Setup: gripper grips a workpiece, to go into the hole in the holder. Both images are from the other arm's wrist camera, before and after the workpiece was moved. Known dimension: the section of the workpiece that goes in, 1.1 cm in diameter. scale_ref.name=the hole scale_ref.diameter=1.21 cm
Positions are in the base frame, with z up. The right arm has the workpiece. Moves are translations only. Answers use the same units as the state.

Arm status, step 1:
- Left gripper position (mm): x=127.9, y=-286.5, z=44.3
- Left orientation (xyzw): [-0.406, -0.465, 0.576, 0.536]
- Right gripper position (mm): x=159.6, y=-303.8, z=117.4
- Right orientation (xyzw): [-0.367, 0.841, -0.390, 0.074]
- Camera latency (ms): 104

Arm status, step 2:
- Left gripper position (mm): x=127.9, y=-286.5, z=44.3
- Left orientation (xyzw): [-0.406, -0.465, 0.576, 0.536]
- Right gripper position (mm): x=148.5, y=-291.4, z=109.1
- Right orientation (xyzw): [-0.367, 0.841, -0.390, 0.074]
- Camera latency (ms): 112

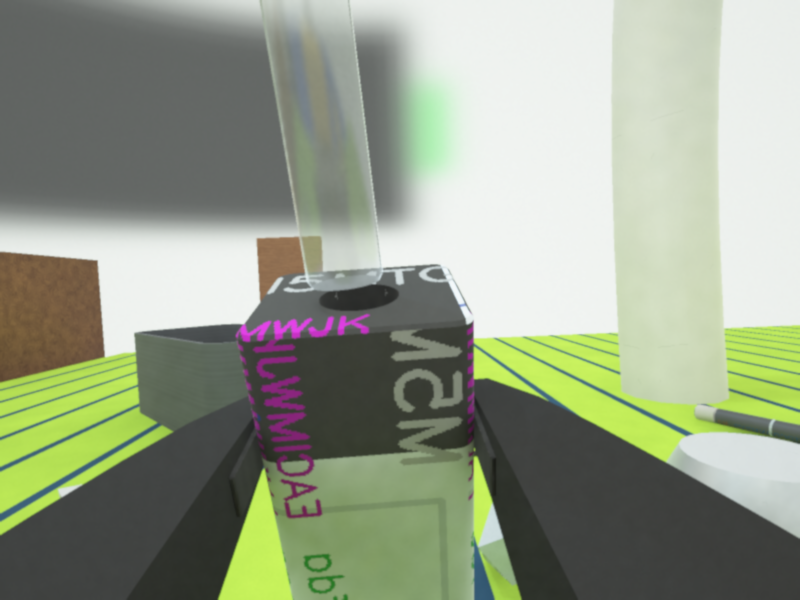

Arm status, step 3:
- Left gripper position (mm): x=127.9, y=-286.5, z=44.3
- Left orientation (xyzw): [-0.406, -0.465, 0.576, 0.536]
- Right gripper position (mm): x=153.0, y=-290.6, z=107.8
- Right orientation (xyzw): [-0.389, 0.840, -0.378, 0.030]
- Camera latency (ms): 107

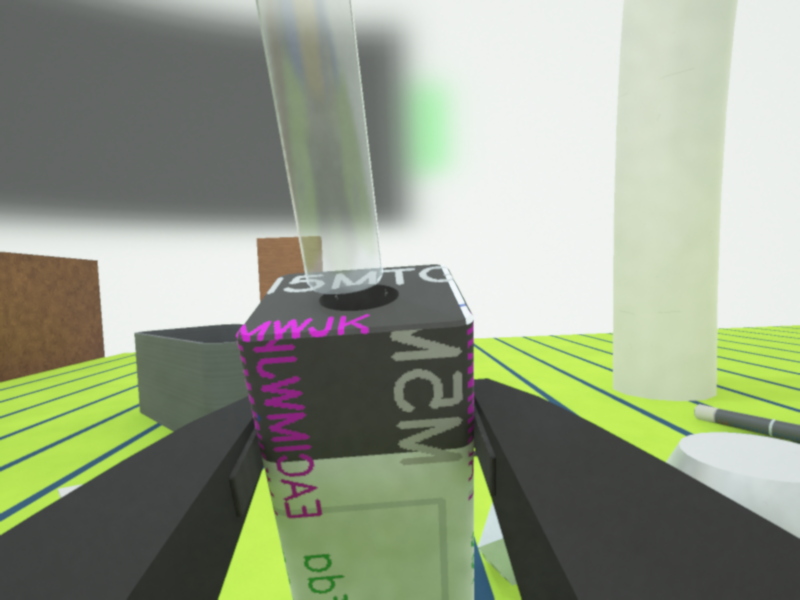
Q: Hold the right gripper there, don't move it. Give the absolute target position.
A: x=153.0, y=-290.6, z=107.8
